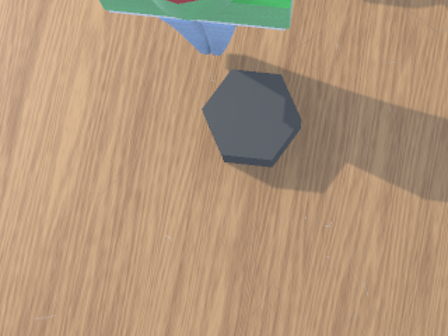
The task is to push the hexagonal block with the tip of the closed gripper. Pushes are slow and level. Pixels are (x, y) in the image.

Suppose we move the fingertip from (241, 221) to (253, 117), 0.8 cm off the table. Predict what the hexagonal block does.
It slides along with almost no turn.
